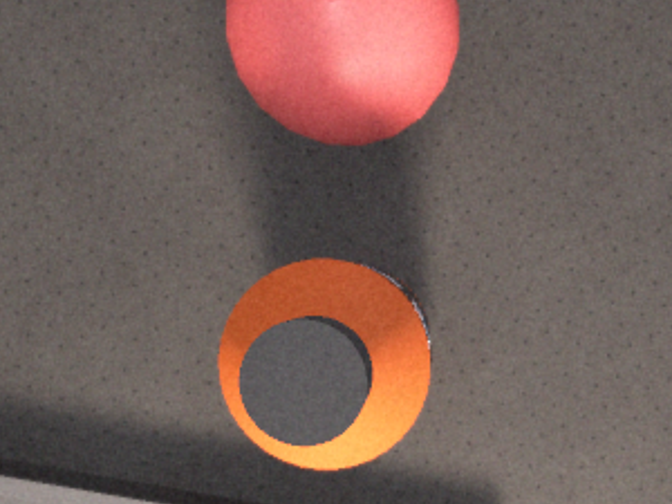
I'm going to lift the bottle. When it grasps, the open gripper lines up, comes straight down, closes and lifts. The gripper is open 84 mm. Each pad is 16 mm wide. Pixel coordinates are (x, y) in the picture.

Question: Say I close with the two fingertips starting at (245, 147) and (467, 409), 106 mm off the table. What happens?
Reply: It slips out as the fingers close.
